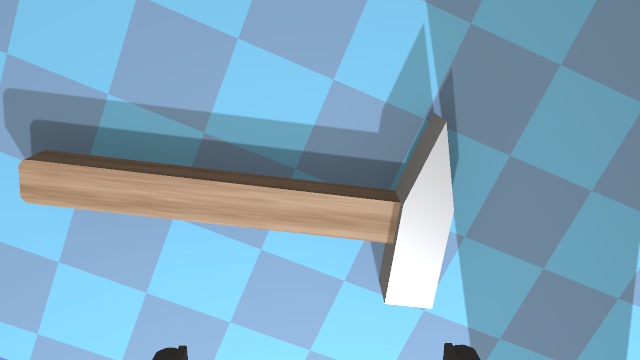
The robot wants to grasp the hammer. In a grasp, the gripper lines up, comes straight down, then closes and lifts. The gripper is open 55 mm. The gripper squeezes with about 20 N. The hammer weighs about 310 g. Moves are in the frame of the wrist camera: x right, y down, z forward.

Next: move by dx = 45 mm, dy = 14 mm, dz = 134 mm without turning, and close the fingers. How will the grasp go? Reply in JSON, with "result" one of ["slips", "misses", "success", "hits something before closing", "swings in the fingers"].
{"result": "success"}
